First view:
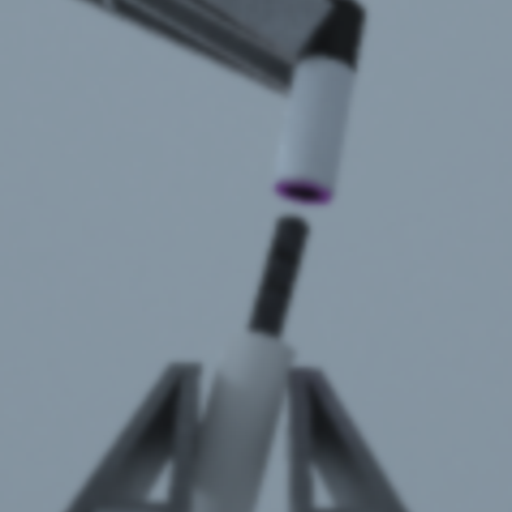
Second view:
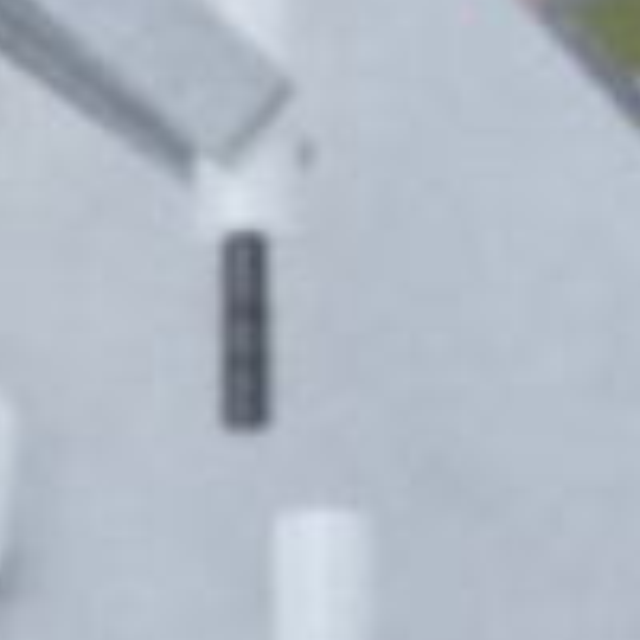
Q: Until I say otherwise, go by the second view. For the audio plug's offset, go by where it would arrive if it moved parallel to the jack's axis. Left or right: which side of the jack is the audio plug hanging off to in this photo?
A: left
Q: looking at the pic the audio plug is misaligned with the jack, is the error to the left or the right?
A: to the left
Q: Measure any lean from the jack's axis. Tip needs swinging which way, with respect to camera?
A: Toward the camera.
